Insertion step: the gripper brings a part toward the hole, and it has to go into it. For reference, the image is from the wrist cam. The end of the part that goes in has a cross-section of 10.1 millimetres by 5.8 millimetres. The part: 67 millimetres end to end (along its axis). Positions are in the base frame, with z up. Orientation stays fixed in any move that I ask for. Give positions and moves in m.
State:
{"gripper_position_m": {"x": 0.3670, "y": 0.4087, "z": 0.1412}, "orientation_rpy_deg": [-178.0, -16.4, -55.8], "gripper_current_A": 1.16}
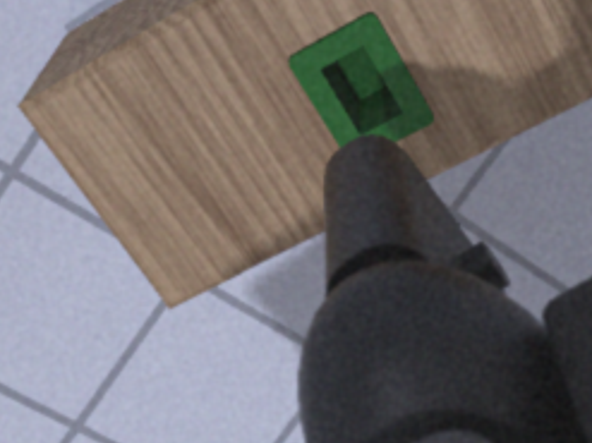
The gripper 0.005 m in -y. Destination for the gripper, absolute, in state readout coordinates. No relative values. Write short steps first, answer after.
Now at {"x": 0.3670, "y": 0.4087, "z": 0.1412}
Move by {"x": 0.0000, "y": -0.0050, "z": 0.0000}
x: 0.3670 + 0.0000 = 0.3670
y: 0.4087 - 0.0050 = 0.4037
z: 0.1412 + 0.0000 = 0.1412
Final answer: {"x": 0.3670, "y": 0.4037, "z": 0.1412}
